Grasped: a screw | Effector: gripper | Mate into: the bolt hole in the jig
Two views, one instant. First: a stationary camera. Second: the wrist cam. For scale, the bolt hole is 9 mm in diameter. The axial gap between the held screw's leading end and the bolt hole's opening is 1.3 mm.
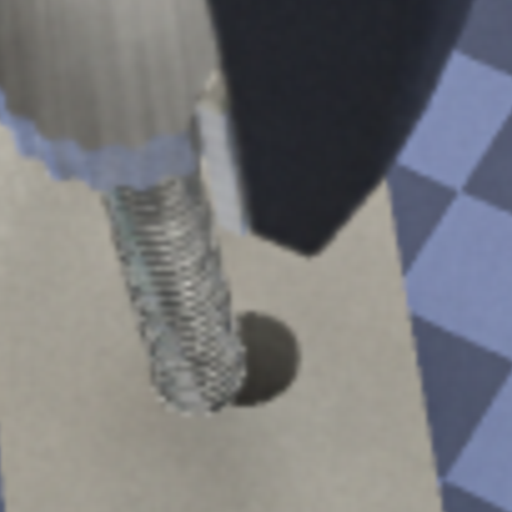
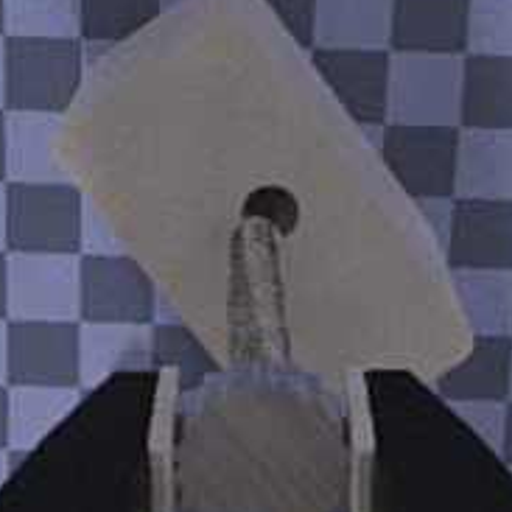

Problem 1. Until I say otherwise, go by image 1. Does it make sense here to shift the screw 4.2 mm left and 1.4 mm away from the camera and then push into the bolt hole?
No. That move goes the wrong way. Tilt the screw's rear end 3 degrees away from the camera, pivoting on its tip. Move the screw 4.2 mm right and 1.4 mm away from the camera. Then guide it straight in.
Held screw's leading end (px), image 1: (199, 376)
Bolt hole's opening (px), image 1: (247, 358)
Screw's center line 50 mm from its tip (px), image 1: (124, 69)
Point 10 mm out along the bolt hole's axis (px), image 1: (236, 299)
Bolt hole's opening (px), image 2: (270, 213)
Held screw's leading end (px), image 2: (254, 239)
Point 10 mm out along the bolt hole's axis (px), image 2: (271, 238)
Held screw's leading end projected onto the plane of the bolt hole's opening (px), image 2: (254, 235)
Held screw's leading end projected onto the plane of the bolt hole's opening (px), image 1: (200, 383)
